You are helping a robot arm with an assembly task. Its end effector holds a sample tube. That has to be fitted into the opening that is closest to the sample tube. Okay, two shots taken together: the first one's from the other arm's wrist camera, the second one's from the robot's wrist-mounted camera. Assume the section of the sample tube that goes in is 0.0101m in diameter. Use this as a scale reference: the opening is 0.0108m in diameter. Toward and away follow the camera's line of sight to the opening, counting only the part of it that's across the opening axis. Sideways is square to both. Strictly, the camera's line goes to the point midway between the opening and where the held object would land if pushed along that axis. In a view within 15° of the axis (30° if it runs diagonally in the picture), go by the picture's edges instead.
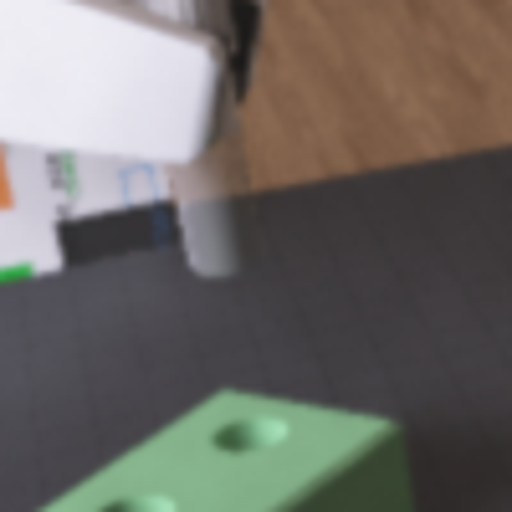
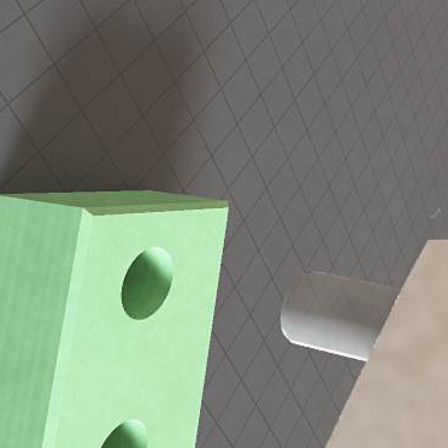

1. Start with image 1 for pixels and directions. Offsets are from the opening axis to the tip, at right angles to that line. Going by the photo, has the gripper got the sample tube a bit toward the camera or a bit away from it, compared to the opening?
A bit toward the camera, 0.6 mm.
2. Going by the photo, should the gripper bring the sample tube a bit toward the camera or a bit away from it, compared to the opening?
A bit away from the camera, 0.6 mm.
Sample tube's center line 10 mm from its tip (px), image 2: (359, 318)
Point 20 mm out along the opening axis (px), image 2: (256, 303)
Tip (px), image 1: (228, 262)
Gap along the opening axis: 2.63 cm
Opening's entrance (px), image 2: (148, 283)
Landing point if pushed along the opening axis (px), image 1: (258, 435)
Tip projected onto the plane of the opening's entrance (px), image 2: (155, 279)
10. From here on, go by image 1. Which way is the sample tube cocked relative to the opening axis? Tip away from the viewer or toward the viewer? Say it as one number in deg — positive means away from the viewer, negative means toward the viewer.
2
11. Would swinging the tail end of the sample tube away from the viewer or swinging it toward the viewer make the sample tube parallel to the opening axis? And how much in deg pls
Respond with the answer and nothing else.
Away, 2 degrees
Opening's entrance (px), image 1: (248, 434)
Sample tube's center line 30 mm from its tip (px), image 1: (187, 52)
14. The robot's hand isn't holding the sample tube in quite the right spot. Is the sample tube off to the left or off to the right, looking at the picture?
It's off to the right.
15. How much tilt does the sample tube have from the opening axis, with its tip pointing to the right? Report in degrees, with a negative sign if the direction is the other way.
1
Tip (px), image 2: (298, 305)
